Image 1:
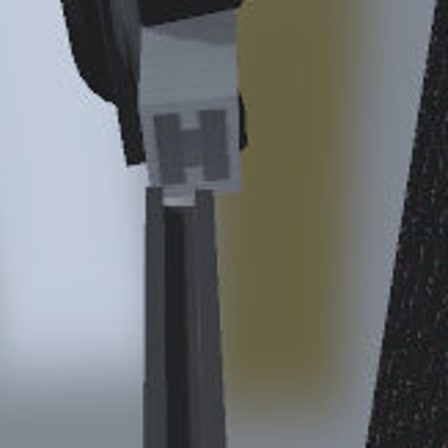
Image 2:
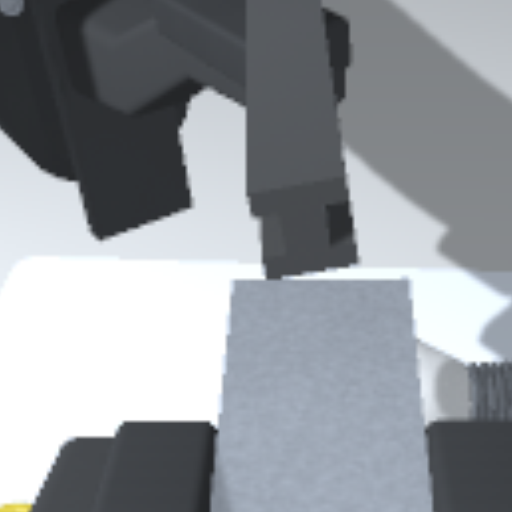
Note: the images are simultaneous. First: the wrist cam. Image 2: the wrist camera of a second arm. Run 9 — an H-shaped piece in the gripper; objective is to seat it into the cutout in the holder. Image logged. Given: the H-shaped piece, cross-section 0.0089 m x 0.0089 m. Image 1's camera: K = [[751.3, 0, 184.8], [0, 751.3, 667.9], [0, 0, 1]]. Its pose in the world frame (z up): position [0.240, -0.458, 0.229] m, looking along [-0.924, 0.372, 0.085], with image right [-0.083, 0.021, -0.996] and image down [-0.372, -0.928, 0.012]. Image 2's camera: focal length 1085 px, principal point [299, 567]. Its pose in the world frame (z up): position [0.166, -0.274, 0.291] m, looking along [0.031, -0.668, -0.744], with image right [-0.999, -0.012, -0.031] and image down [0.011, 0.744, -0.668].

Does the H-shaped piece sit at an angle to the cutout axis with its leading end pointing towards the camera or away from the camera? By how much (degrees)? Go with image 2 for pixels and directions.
towards, 2°
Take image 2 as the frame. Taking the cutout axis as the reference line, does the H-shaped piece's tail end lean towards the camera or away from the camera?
away
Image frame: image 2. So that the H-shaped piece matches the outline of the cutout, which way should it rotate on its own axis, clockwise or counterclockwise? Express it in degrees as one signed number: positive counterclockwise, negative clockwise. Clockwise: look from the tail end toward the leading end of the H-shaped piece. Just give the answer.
9
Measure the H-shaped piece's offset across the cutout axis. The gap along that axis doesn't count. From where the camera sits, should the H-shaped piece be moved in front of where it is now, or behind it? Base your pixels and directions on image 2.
behind
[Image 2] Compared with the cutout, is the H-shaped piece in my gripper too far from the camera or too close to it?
It's too close to the camera.
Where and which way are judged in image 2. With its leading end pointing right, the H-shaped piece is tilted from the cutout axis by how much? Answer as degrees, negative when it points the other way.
3
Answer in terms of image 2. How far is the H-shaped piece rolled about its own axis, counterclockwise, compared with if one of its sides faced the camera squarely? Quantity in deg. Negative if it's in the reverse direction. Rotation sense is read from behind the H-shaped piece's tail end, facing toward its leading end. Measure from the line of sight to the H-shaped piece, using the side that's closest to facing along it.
-6
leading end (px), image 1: [177, 220]
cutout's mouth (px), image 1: [192, 151]
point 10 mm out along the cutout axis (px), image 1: [191, 198]
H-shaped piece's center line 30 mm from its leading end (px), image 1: [181, 385]
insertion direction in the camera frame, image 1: [0.01, -0.93, 0.37]
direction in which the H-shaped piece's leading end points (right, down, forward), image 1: [-0.02, -0.91, 0.42]
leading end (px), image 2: [304, 230]
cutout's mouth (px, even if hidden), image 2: [321, 351]
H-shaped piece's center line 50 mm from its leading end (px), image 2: [289, 31]
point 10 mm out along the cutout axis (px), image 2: [320, 284]
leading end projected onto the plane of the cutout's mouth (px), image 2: [302, 333]
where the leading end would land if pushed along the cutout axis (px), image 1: [179, 141]
